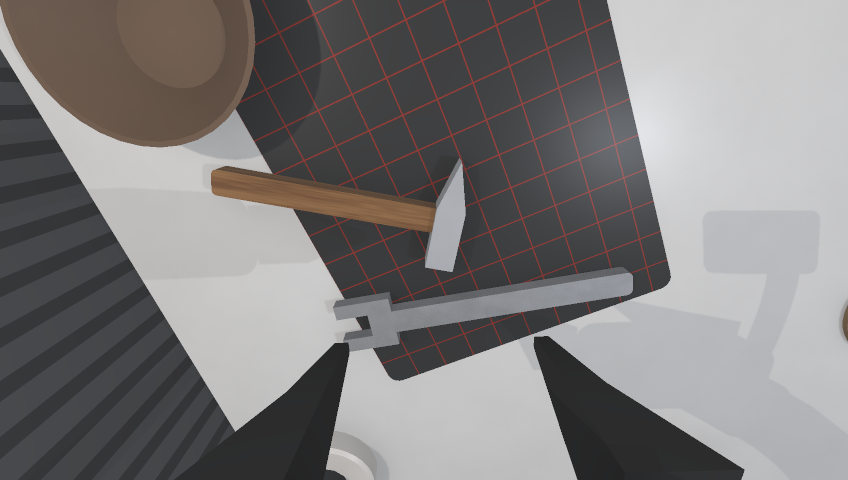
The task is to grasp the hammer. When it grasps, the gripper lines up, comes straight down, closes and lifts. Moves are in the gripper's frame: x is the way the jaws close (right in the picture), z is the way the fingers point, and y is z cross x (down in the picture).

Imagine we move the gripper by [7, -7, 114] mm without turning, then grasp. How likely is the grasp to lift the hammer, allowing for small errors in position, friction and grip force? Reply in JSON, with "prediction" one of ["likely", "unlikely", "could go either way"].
{"prediction": "could go either way"}

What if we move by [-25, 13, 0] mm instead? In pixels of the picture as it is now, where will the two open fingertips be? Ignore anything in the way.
[297, 373] and [476, 367]

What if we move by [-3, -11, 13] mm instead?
[346, 310] and [522, 304]
